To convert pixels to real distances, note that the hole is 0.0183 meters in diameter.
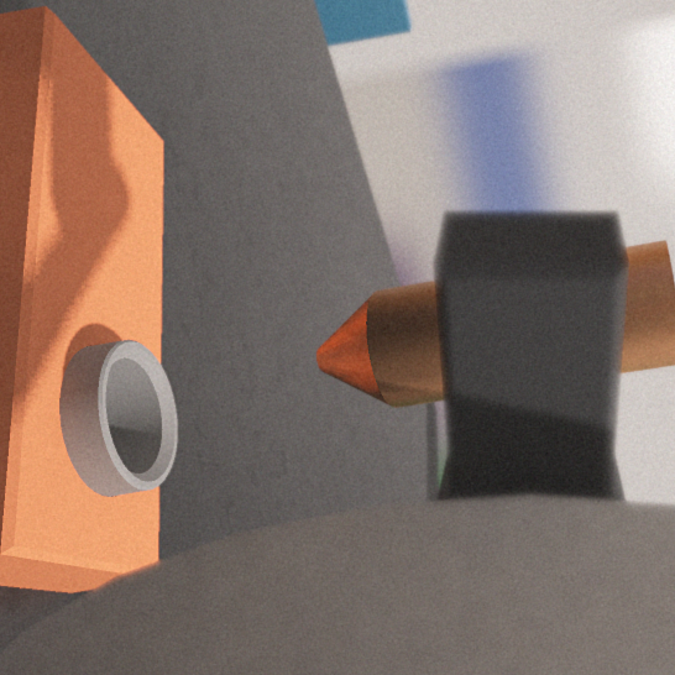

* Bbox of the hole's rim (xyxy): [111, 356, 170, 471]
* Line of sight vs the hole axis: 64°
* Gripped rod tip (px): [321, 359]
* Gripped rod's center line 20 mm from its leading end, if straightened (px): [456, 336]
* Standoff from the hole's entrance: 31.6 mm
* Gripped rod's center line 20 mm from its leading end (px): [453, 338]

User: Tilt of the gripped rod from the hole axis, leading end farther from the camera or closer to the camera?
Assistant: Farther
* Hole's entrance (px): [143, 413]

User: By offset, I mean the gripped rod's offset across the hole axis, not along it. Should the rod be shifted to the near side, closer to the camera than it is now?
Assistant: No

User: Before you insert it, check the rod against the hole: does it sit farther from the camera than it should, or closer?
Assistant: Closer

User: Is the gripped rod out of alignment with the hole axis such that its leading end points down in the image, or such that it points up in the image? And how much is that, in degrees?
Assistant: 1° up

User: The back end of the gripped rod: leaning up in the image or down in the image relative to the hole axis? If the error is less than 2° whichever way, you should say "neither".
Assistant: neither
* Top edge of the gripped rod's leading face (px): [319, 347]
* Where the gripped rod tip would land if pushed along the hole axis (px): [109, 396]
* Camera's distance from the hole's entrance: 14.3 cm
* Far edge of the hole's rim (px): [169, 408]
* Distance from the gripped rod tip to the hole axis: 9.7 mm
